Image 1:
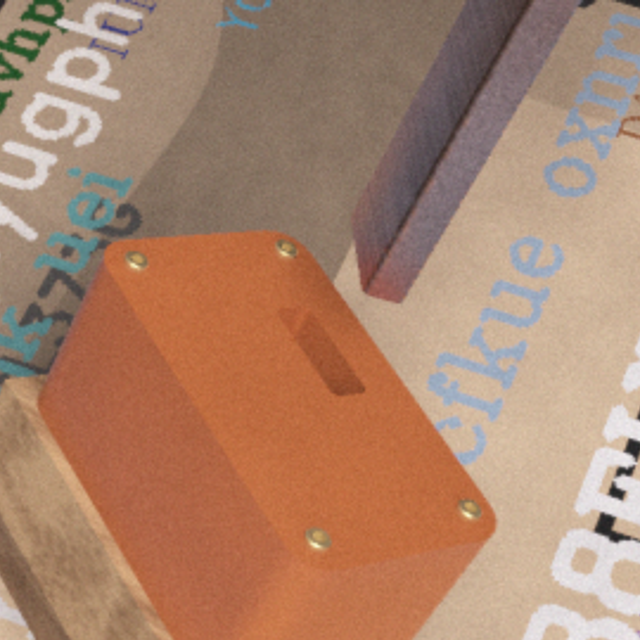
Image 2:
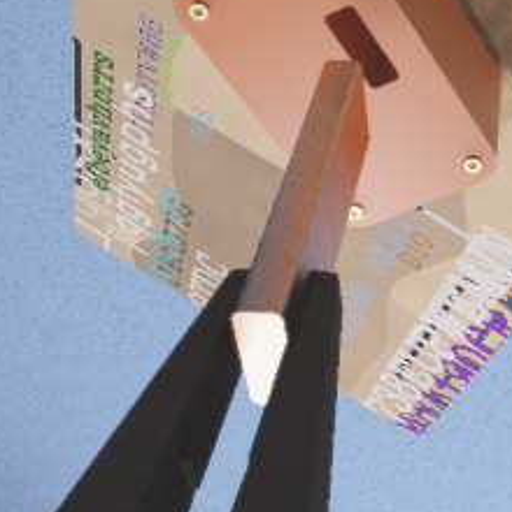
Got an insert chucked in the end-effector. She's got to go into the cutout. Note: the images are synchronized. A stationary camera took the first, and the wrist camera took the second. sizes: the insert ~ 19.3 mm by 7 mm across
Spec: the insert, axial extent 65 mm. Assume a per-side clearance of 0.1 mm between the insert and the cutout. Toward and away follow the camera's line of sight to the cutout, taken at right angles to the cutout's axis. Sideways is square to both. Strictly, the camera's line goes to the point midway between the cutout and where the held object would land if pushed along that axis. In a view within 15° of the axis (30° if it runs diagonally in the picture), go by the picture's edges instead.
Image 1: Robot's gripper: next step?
Roll the insert 27° counterclockwise, as seen from its rear end. Then push it straight in.
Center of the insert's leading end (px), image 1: (376, 257)
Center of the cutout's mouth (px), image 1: (320, 350)
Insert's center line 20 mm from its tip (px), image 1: (433, 157)
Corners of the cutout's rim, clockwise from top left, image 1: (274, 309), (308, 306), (368, 392), (334, 396)
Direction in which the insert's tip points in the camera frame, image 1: [-0.35, 0.61, 0.71]
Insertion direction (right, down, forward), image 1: [-0.38, 0.62, 0.69]
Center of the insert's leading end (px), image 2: (347, 102)
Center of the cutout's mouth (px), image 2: (362, 48)
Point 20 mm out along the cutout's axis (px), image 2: (348, 101)
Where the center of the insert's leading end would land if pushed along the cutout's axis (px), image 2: (362, 48)
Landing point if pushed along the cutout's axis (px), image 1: (320, 350)
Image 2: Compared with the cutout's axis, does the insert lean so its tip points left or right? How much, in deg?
Right, 1°
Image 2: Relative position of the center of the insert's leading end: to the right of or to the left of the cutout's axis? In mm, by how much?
0.0 mm
